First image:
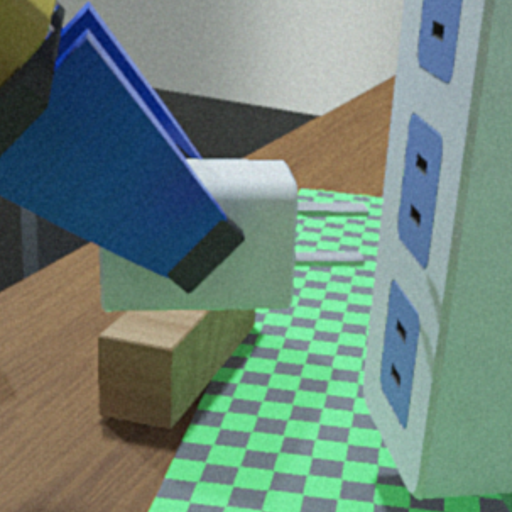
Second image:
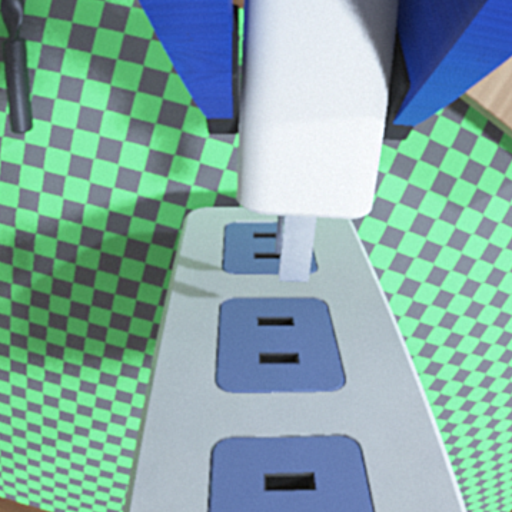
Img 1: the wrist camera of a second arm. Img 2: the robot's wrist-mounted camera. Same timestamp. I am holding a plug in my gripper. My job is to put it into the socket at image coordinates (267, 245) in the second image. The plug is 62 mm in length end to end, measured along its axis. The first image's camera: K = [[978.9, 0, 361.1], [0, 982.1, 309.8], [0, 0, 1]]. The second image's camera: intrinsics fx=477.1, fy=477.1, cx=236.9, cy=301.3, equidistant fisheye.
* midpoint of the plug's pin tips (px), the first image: [365, 234]
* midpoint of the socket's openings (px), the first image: [398, 353]
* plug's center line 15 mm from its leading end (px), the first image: [304, 234]
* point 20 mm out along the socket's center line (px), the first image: [322, 355]
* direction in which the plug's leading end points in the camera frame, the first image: [0.98, -0.02, 0.21]
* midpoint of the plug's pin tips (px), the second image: [290, 266]
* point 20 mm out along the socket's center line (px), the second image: [269, 181]
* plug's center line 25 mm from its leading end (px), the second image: [301, 160]
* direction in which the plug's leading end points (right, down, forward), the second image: [-0.04, 0.83, 0.55]
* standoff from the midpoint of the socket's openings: 11.0 mm
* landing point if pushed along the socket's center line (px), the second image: [288, 305]
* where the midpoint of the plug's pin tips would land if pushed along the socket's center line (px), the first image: [408, 234]
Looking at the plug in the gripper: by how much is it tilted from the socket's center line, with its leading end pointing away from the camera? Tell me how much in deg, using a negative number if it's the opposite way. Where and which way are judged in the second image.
-1.4
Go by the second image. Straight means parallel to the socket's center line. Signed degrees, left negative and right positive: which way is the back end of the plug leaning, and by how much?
+2.4°
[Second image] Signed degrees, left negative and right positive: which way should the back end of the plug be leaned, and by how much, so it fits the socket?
-2.4°
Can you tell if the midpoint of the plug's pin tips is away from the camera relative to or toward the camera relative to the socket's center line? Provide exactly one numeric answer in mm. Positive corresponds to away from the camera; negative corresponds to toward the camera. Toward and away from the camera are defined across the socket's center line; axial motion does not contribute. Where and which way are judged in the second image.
-30.5
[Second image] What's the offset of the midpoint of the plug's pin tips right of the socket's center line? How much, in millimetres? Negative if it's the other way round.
6.0
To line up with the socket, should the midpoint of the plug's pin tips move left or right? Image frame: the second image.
left
